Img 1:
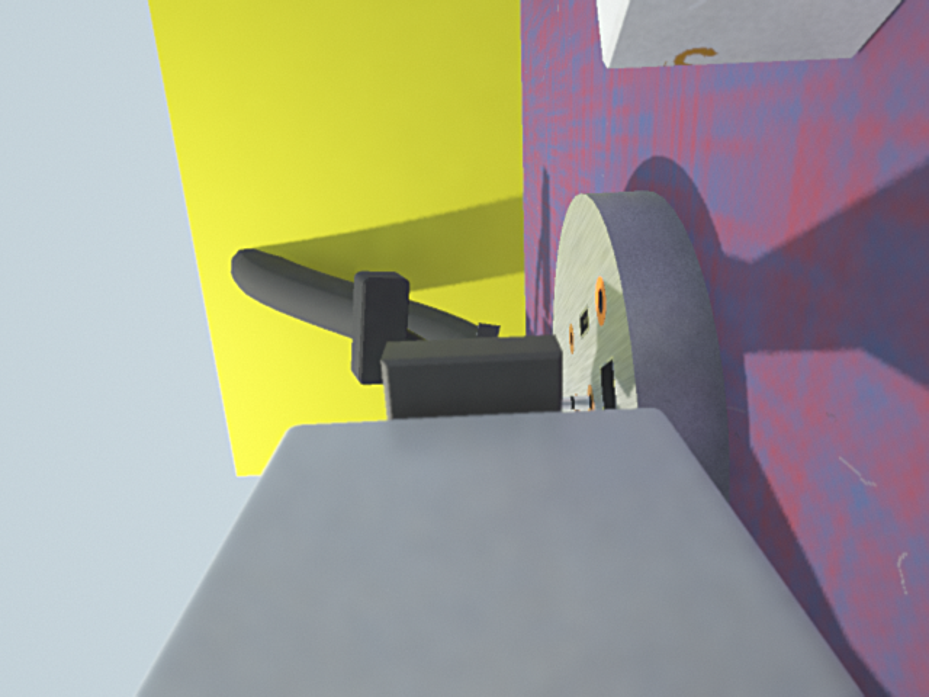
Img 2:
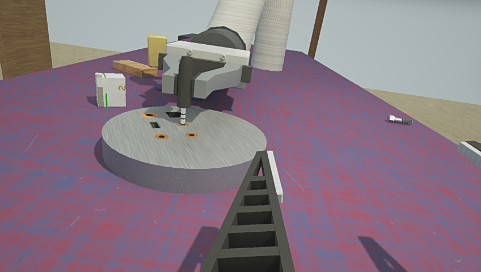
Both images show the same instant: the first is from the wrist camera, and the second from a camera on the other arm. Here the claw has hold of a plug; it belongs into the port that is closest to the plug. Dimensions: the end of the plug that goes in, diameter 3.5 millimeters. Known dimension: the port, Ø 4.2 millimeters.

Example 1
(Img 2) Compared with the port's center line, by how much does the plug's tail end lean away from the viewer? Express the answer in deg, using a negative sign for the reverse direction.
0
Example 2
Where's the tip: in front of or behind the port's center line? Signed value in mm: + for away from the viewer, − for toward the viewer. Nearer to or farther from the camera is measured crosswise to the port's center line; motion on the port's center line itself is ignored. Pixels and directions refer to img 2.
0.0
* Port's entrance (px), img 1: [590, 402]
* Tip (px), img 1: [590, 401]
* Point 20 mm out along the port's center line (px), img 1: [512, 406]
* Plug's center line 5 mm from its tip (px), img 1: [570, 402]
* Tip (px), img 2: [182, 123]
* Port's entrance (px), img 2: [182, 124]
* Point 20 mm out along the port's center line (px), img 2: [184, 99]
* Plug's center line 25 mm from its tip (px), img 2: [184, 92]
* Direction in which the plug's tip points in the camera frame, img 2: [-0.14, 0.92, 0.37]
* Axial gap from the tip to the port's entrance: 0.2 mm
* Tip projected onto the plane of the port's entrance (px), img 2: [182, 124]
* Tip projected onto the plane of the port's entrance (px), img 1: [590, 401]
